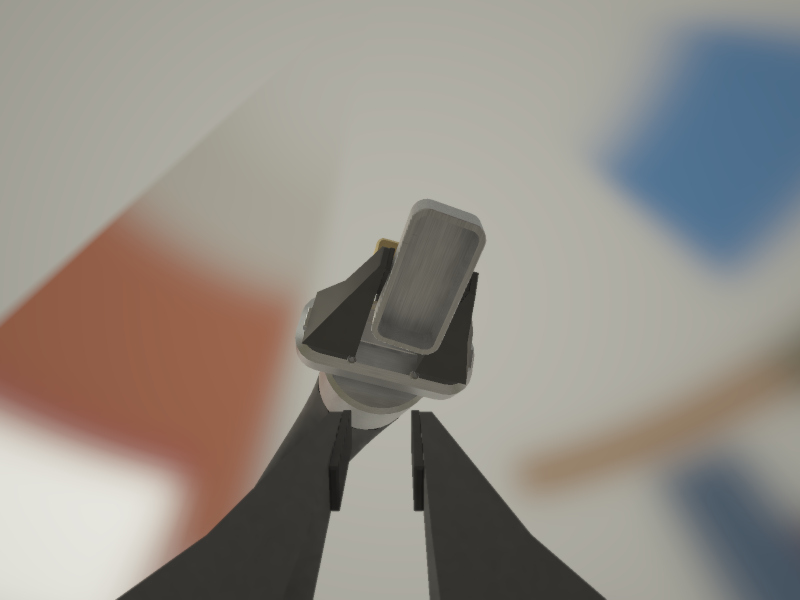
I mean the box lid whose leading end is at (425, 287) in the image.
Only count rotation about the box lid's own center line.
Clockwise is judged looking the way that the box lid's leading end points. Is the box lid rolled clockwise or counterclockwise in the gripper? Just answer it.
counterclockwise
